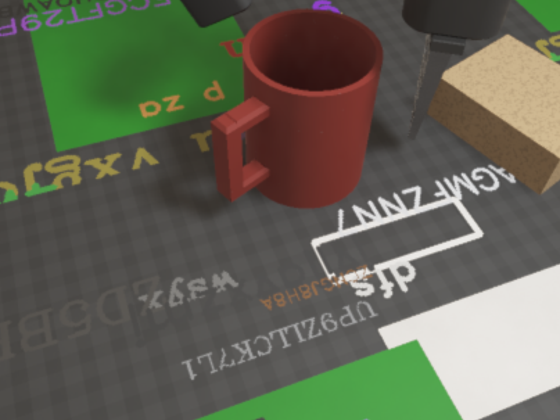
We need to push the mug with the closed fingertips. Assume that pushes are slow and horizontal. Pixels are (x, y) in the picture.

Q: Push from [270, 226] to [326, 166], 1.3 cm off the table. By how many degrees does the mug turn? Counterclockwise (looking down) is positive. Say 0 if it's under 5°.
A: 40
